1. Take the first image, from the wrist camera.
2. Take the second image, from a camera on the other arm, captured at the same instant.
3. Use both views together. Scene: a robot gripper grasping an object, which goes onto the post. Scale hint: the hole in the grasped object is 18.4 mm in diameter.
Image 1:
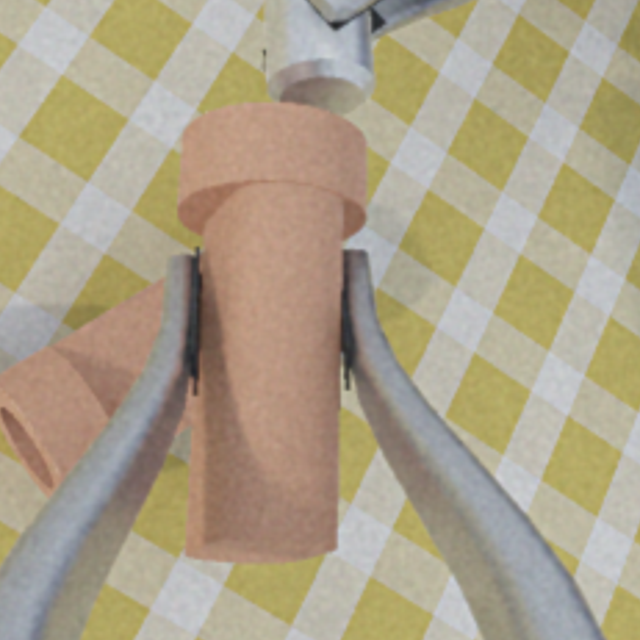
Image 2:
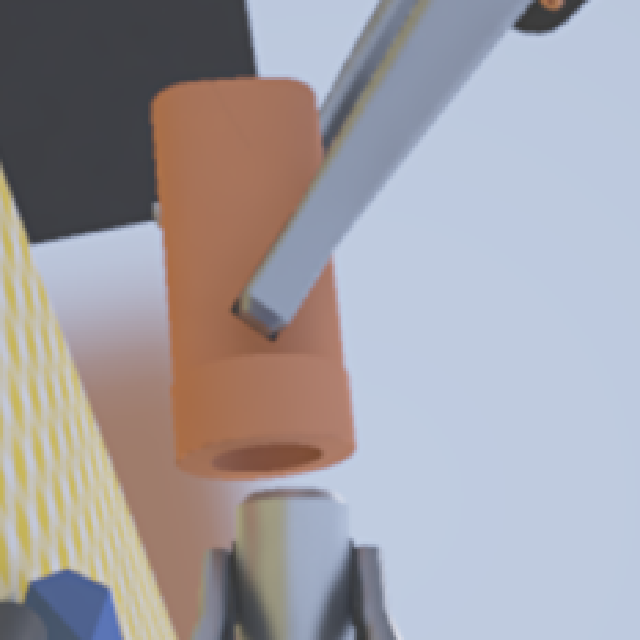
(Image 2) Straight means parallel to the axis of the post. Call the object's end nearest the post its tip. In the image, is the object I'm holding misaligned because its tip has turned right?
Yes

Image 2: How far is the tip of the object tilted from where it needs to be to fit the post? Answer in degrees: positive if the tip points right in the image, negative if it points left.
+4°

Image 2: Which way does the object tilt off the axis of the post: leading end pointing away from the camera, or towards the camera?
towards

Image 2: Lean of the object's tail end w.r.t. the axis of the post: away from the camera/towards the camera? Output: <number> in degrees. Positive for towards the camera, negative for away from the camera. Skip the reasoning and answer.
-3

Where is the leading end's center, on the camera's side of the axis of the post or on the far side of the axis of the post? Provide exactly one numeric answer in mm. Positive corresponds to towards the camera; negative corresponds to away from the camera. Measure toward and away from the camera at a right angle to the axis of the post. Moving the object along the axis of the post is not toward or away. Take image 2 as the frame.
-7

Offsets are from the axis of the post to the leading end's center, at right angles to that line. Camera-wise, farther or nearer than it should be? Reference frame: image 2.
Farther

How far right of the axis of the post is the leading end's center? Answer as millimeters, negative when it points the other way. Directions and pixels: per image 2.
-4

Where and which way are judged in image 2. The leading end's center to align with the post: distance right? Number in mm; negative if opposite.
+4
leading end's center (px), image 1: (274, 143)
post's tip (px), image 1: (321, 98)
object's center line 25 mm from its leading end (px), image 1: (269, 292)
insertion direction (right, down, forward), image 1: [-0.05, -0.90, 0.44]
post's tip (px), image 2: (292, 495)
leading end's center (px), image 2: (267, 458)
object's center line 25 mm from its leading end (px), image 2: (253, 313)
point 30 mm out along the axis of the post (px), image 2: (288, 310)
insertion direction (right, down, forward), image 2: [0.03, 0.99, -0.17]
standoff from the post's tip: 7 mm
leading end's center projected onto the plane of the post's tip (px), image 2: (267, 502)
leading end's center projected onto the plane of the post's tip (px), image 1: (273, 103)

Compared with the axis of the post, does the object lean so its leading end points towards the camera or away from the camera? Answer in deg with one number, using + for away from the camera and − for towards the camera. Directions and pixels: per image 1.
-3

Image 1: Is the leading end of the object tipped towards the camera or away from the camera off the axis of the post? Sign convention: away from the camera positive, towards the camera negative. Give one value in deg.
-3
